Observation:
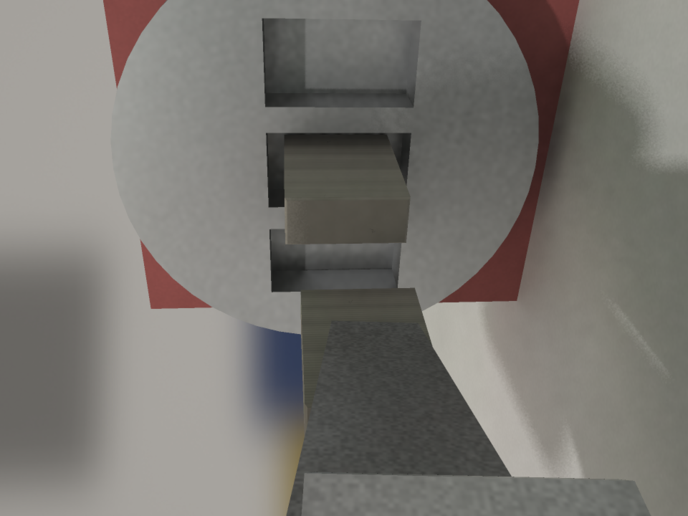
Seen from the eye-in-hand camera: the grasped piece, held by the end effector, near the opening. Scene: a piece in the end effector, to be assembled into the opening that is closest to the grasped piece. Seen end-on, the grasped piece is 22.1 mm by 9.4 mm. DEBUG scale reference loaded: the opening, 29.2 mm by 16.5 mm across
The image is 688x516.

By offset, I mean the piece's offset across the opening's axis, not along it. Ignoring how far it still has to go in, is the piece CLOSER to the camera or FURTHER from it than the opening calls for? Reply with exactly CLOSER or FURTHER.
CLOSER
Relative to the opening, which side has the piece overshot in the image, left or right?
Right
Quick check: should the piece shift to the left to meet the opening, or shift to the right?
It should shift to the left.
